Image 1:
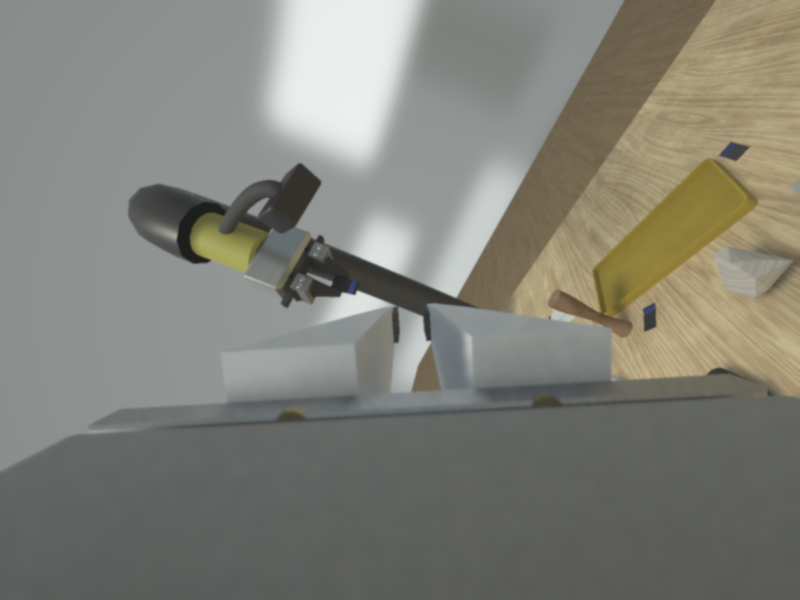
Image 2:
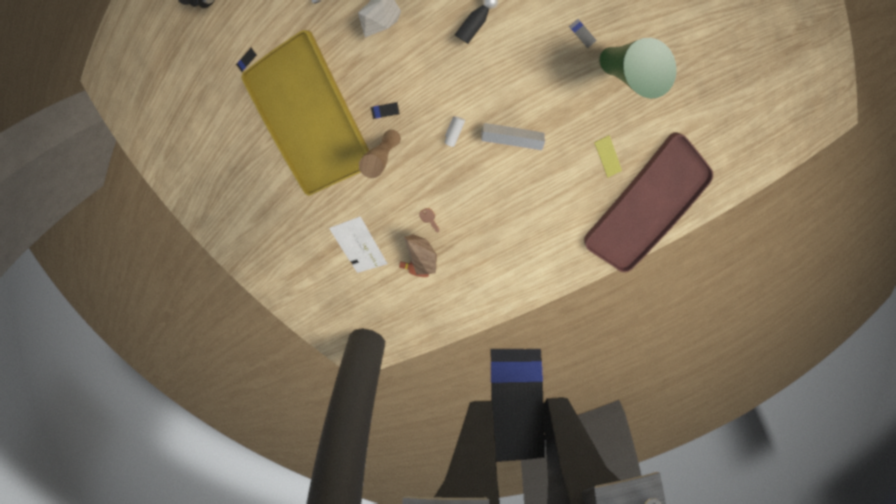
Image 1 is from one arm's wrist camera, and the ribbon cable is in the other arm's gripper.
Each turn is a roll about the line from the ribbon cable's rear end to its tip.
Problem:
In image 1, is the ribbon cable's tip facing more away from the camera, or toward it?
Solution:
toward
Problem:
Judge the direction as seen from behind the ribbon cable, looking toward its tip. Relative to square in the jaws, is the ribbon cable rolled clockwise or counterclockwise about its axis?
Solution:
clockwise
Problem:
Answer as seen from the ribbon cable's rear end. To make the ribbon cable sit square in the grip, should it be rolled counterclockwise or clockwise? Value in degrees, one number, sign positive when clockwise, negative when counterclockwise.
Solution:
-7
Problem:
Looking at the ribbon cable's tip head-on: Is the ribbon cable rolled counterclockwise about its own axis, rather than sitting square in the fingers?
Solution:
yes
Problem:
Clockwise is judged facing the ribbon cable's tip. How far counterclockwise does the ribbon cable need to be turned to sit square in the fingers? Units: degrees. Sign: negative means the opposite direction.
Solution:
-7
